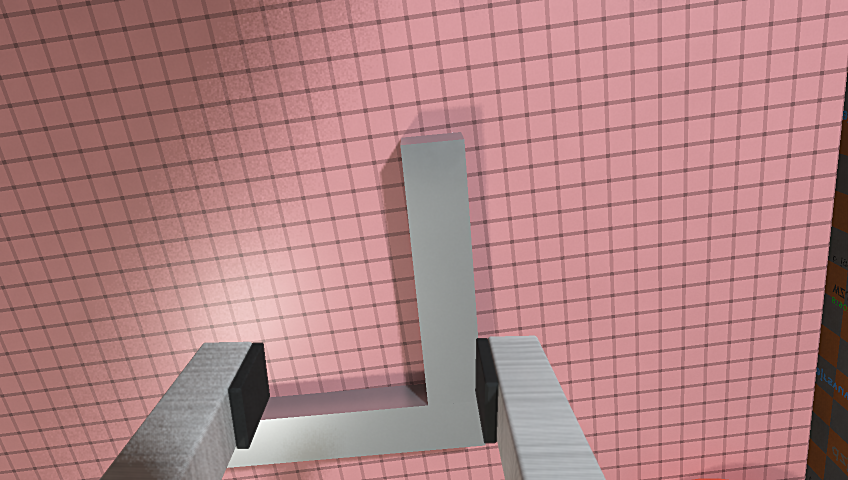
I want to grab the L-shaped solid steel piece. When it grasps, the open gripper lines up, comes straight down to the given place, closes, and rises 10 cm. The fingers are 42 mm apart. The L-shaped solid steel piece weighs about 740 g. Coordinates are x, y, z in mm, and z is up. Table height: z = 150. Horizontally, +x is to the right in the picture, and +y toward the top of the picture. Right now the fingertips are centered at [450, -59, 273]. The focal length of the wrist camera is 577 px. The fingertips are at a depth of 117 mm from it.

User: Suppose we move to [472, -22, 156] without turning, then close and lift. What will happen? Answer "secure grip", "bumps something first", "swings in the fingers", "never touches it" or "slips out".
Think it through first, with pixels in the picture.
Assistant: Open fingertips: [393, 110] and [506, 108]
Their height above the table: 6 mm
Way in: clear.
Between the pads: nothing. They close 3 mm to the side of it.
Answer: never touches it

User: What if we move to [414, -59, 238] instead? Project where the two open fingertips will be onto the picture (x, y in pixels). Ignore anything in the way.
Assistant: [160, 295] and [323, 292]

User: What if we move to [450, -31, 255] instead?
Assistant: [275, 210] and [471, 206]

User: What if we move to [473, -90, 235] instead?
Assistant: [392, 390] and [541, 387]
